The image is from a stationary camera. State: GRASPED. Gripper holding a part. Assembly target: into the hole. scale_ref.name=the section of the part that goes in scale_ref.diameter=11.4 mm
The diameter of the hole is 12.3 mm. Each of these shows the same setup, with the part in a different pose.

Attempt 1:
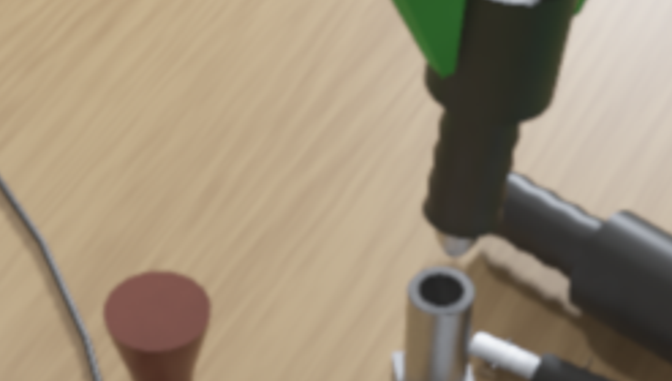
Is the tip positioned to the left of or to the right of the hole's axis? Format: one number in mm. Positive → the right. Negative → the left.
+2

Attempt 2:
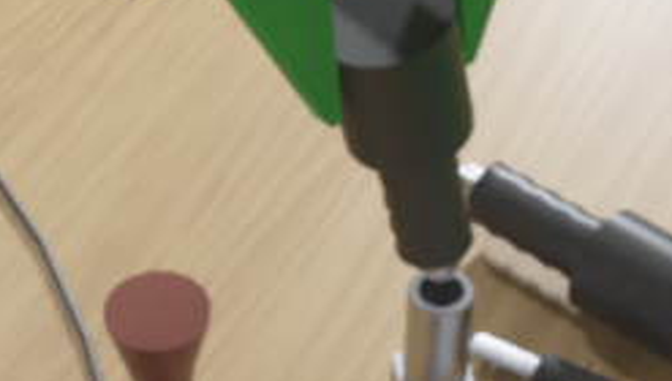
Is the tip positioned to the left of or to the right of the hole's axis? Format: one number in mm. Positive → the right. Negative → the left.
0

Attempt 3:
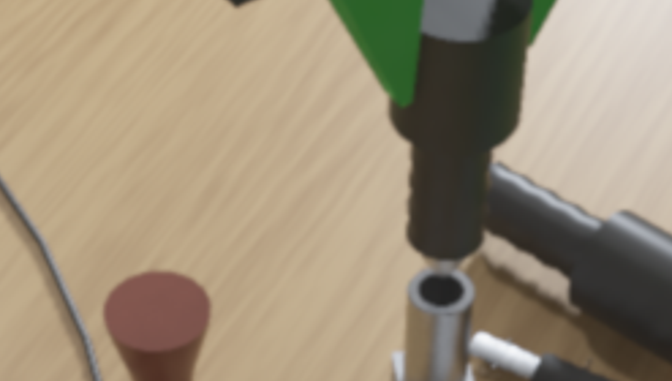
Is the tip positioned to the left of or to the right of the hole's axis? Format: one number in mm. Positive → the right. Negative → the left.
0

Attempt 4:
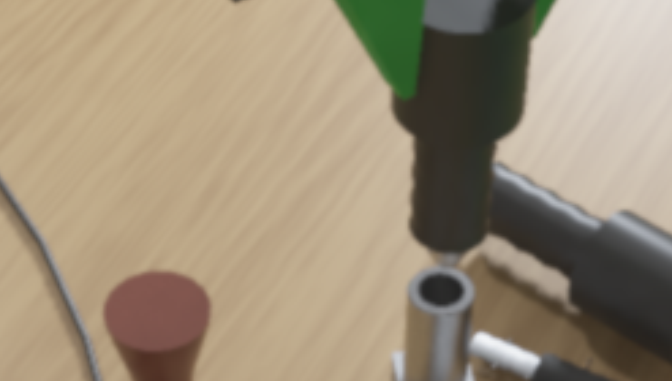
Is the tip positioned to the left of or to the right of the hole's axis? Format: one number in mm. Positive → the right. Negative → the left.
+1

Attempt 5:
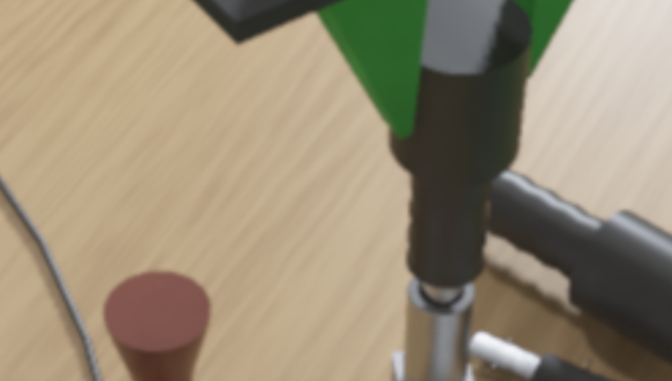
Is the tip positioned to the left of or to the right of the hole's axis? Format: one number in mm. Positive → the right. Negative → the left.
0

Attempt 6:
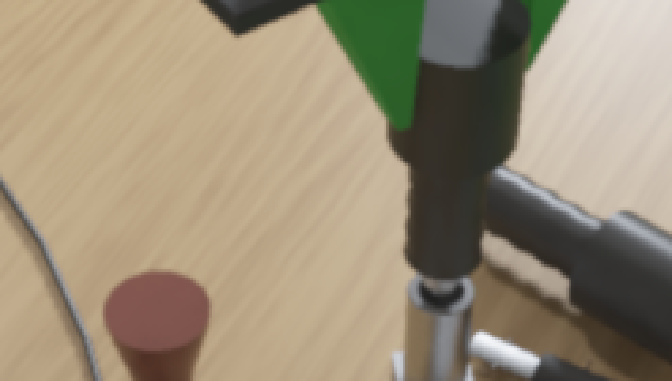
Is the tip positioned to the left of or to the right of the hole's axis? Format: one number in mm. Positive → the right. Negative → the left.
0

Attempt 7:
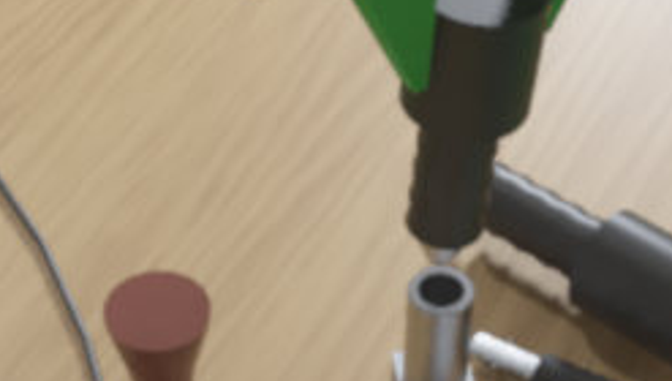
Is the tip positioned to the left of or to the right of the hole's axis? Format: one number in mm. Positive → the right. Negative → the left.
-1

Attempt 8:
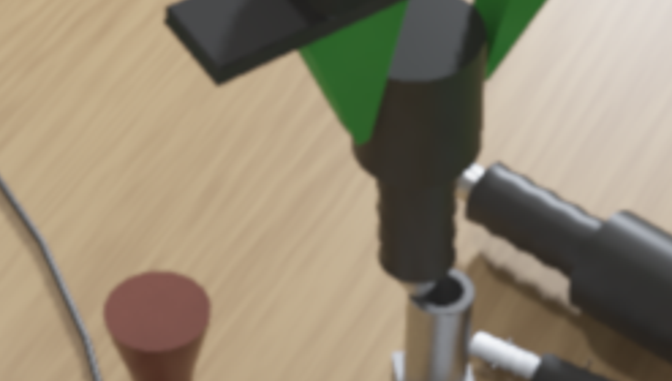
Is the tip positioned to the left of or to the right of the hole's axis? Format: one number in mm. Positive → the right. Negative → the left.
-6
